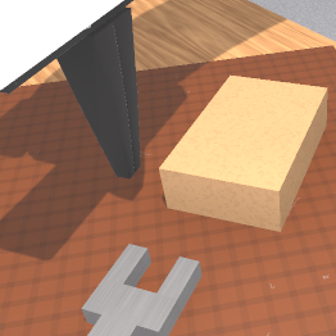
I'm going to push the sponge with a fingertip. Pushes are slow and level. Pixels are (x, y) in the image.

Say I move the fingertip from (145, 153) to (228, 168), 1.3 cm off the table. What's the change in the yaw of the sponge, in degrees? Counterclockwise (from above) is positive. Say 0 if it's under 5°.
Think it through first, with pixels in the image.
In the image, it goes mostly right.
The center of mass is at (252, 144).
The push's line passes below the center of mass.
Pushing right, below the center of mass, turns it counterclockwise.
Answer: 21
